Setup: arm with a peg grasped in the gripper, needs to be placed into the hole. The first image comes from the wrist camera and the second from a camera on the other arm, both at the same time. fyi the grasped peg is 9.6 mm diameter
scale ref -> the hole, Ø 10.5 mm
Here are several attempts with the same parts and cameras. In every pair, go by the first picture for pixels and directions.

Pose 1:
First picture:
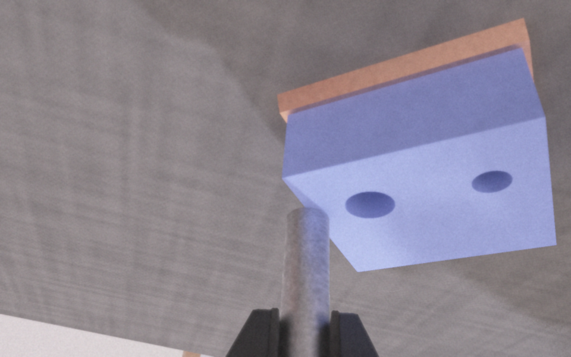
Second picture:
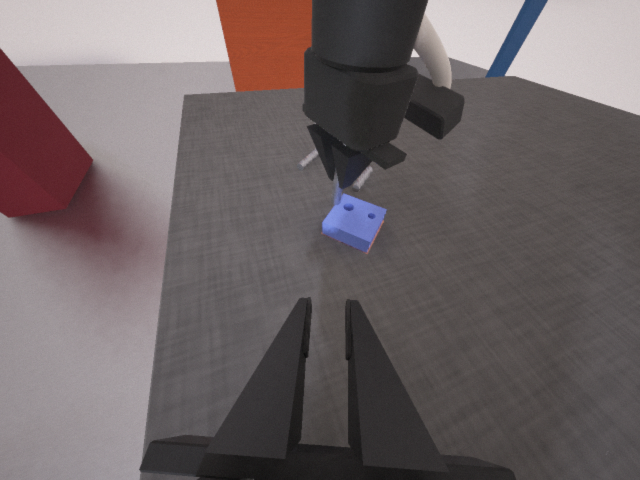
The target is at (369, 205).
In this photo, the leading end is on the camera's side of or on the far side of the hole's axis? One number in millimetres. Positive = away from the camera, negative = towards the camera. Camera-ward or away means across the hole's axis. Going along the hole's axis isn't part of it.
5.6

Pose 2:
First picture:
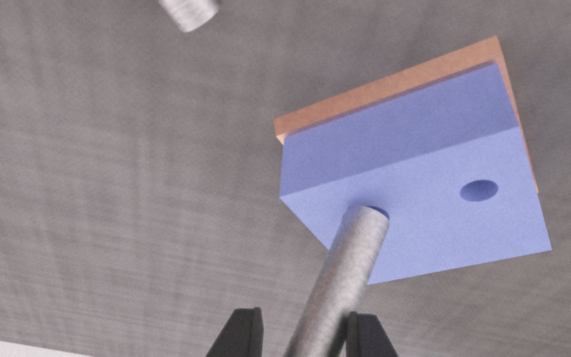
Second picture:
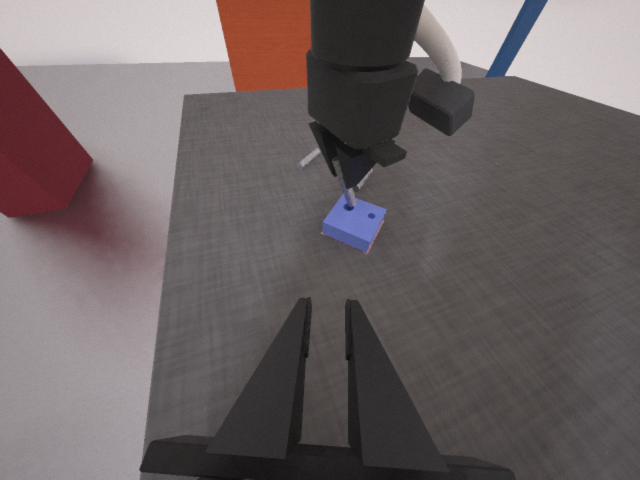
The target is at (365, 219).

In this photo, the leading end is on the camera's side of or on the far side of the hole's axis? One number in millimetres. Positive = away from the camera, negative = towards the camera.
-4.1

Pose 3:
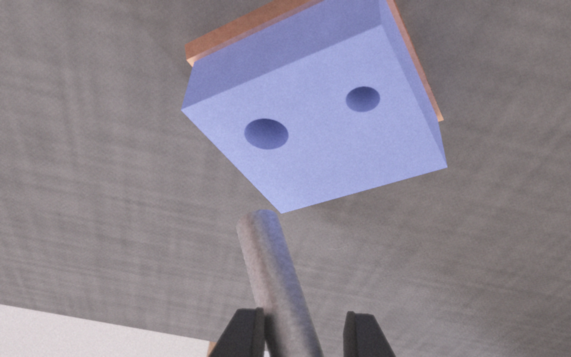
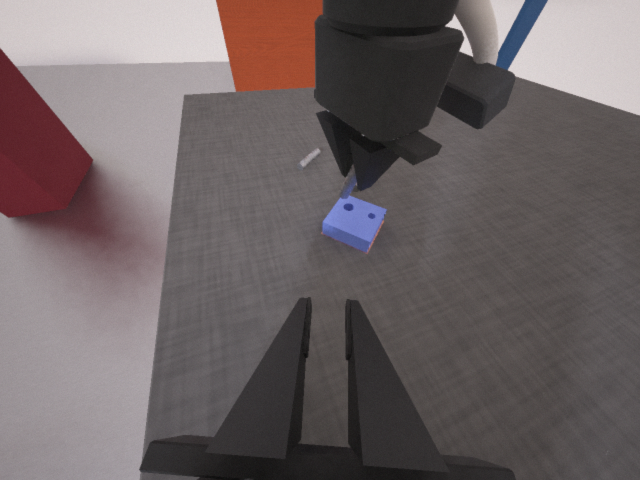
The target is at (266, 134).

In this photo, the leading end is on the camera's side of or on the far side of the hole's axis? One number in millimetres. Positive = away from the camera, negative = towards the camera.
8.1

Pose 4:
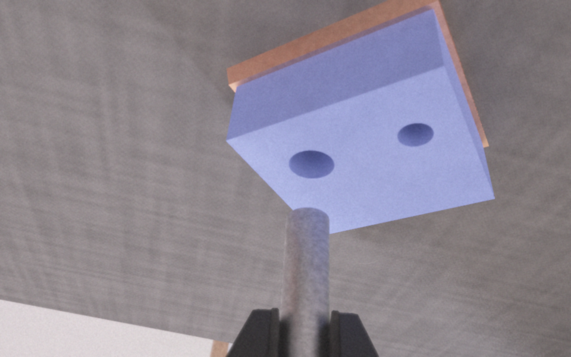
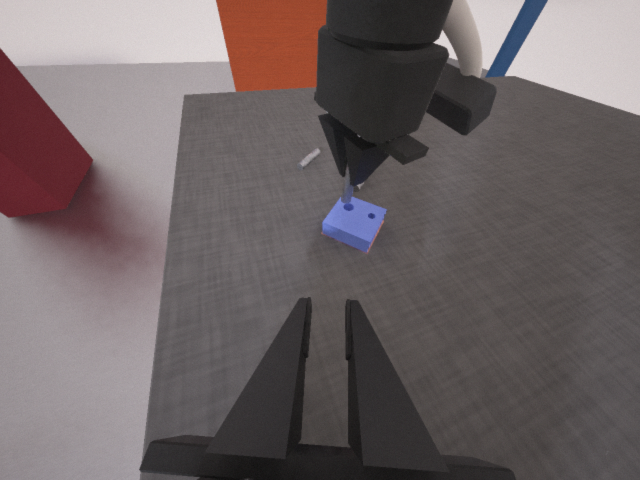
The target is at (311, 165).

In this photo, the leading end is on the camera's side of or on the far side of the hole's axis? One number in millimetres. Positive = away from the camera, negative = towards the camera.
5.0

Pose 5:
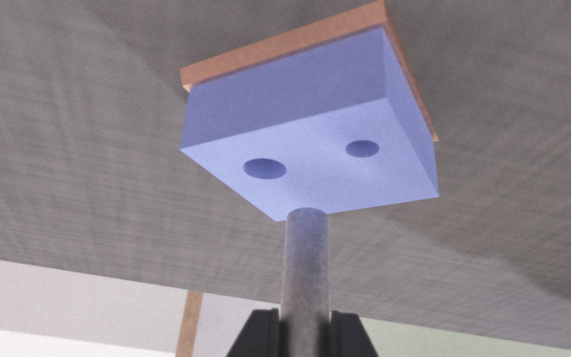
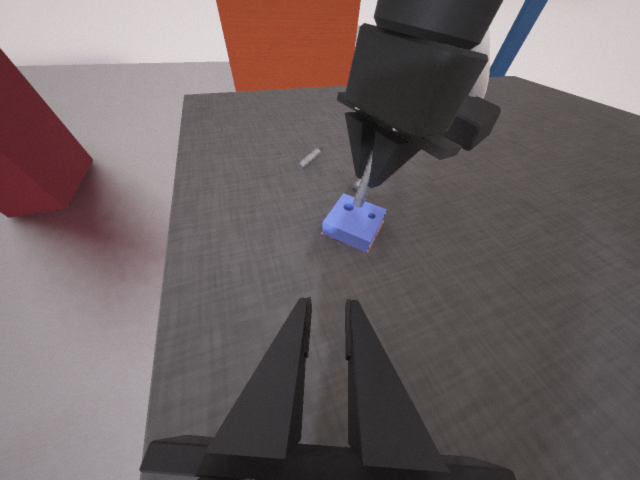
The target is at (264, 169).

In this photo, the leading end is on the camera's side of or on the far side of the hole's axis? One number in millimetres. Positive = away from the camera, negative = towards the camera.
-0.8
